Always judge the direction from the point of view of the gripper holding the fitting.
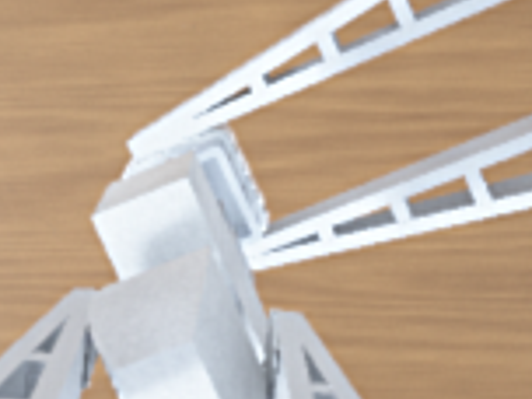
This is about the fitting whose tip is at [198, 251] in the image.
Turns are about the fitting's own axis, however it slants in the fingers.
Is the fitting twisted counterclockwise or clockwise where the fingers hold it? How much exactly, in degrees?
29.3° counterclockwise
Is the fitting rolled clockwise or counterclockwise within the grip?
Counterclockwise
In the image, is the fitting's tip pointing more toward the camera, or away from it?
Away
